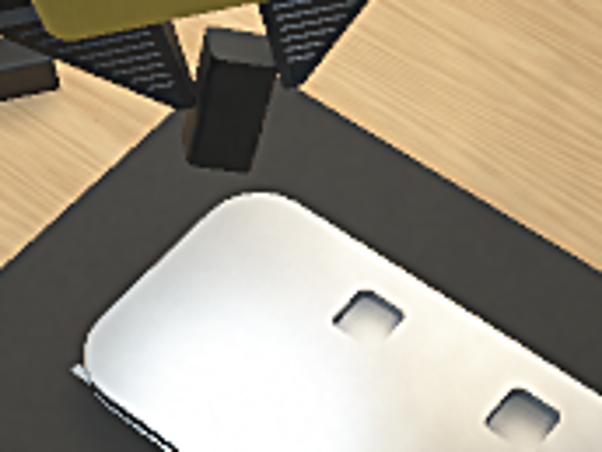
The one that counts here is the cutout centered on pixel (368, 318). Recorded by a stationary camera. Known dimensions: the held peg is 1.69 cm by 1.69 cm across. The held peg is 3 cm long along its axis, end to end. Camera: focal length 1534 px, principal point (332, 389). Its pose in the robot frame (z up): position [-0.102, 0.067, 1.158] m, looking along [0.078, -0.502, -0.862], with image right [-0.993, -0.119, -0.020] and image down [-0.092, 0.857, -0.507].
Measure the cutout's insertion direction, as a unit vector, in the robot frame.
[0.00, 0.00, -1.00]
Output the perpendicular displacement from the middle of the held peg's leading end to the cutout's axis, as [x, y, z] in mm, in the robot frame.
[-37.3, -13.4, 0.0]
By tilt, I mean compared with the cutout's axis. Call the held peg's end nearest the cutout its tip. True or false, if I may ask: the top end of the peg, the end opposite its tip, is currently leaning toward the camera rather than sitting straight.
False
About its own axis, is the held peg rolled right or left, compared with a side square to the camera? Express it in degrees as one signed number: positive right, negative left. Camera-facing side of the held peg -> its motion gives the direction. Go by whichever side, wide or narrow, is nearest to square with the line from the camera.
+14
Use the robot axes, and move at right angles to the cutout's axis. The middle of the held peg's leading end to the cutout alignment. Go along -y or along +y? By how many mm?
-y, 13 mm
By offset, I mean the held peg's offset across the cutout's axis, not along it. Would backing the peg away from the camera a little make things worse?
No
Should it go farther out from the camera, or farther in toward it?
Farther out from the camera, 6 mm.
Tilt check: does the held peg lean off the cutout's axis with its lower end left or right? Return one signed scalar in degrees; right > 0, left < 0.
-17
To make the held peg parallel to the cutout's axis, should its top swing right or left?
left
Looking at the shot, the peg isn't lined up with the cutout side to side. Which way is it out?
Left
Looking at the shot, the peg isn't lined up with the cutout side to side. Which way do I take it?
Right
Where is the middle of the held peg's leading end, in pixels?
(216, 152)
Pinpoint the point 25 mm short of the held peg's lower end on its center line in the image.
(237, 64)
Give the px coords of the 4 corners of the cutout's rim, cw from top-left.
(363, 284), (409, 314), (373, 352), (328, 322)
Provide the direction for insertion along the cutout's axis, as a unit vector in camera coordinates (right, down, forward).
[0.02, 0.51, 0.86]
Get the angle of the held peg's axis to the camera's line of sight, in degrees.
61°
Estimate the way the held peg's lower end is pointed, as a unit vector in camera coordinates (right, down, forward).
[-0.26, 0.76, 0.60]
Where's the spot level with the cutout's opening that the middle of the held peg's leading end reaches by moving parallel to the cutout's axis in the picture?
(241, 344)
